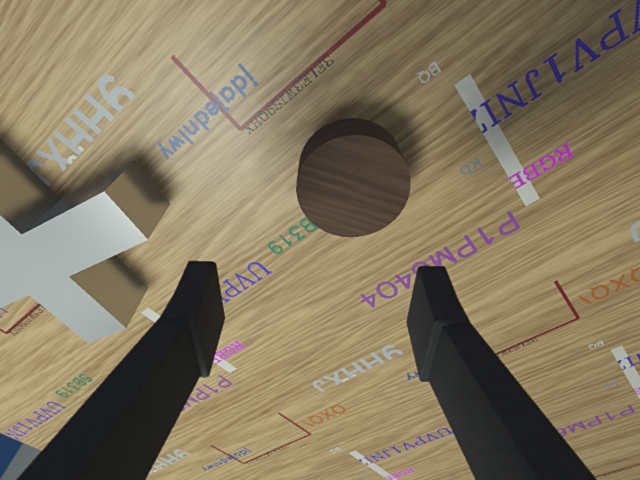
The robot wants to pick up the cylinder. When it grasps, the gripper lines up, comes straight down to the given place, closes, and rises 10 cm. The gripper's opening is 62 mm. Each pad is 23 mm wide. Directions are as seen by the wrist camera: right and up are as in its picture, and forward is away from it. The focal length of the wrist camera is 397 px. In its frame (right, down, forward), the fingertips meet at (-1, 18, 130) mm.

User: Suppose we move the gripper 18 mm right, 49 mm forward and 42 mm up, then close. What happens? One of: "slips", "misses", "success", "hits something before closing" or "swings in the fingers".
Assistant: success

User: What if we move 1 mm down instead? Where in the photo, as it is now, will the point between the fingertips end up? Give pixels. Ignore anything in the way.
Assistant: (316, 296)

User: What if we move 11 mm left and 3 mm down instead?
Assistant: (282, 302)

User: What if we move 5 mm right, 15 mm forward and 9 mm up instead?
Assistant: (329, 263)

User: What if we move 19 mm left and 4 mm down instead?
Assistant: (257, 305)

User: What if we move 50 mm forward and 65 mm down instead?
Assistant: (317, 422)

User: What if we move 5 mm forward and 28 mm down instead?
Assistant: (316, 374)

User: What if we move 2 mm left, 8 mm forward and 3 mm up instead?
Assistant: (311, 282)
